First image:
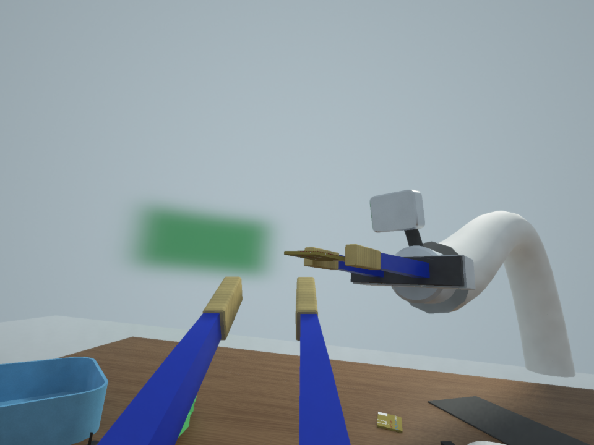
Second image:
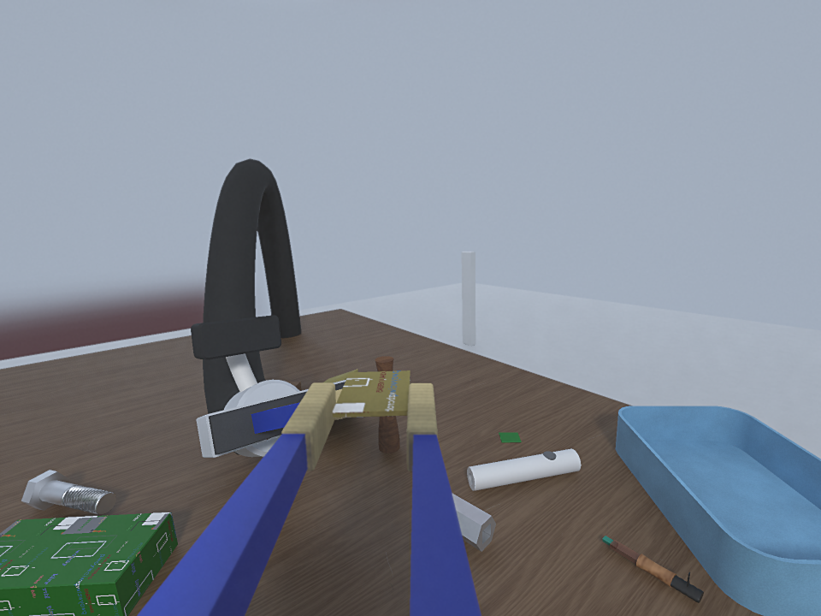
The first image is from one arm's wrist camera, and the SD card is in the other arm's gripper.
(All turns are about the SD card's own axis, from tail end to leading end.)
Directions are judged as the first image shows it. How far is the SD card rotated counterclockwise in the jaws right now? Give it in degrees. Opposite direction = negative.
-2.0

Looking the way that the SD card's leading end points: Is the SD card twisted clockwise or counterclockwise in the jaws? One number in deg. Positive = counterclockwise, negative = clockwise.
2.0
